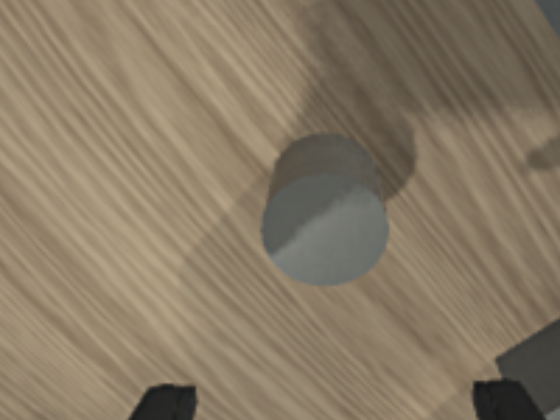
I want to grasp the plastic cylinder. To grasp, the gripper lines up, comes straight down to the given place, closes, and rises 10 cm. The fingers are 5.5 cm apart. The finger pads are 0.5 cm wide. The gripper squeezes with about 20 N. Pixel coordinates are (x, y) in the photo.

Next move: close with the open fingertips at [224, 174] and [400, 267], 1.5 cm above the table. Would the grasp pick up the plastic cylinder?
Yes.
